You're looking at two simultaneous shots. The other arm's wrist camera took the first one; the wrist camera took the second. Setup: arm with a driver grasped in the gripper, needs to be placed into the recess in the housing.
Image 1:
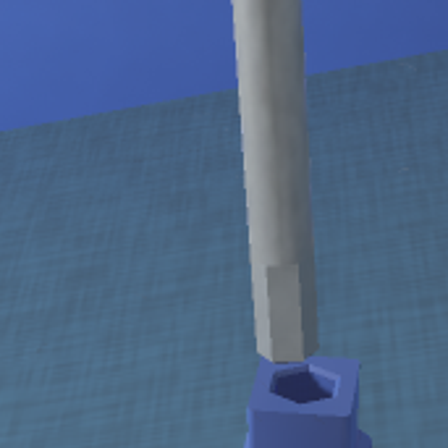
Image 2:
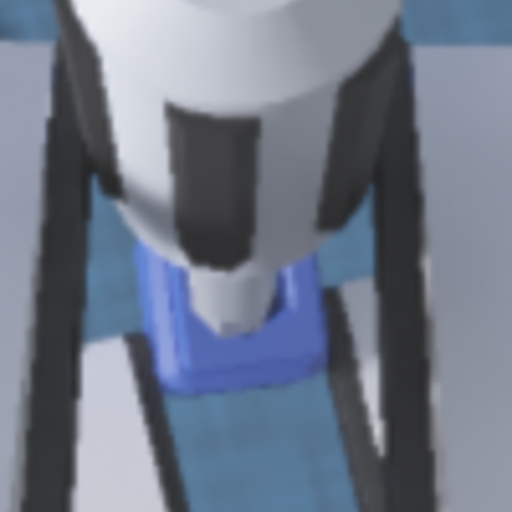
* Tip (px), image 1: (288, 353)
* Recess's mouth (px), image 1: (305, 383)
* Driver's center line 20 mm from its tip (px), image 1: (275, 147)
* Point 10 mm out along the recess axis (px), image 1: (305, 291)
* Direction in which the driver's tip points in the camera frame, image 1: [0.05, 0.85, 0.53]
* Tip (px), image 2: (232, 300)
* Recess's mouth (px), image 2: (247, 288)
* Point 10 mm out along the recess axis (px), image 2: (260, 279)
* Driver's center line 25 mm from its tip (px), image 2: (233, 245)
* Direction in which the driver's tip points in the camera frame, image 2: [0.04, 0.18, 0.98]
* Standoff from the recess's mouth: 3.7 mm
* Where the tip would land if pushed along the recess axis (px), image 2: (228, 302)
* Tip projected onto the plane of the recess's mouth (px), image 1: (288, 387)

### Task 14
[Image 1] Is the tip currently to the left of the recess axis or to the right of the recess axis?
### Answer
Left

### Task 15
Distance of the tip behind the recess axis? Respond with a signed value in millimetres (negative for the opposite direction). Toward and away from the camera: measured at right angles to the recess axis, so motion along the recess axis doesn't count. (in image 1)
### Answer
-0.7

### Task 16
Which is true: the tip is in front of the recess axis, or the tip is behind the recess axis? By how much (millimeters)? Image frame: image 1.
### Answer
In front, 0.7 mm

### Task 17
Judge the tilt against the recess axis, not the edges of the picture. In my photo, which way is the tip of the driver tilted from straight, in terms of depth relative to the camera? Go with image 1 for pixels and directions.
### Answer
Toward the camera

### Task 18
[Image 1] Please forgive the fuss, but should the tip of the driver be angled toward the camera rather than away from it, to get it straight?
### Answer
No

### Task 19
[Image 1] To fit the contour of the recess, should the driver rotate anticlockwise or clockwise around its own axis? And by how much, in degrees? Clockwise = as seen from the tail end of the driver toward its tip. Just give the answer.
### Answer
Anticlockwise, 23°

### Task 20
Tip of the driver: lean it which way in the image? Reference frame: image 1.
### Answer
Left

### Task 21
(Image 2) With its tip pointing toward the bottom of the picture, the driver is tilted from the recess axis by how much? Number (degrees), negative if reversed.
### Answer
5
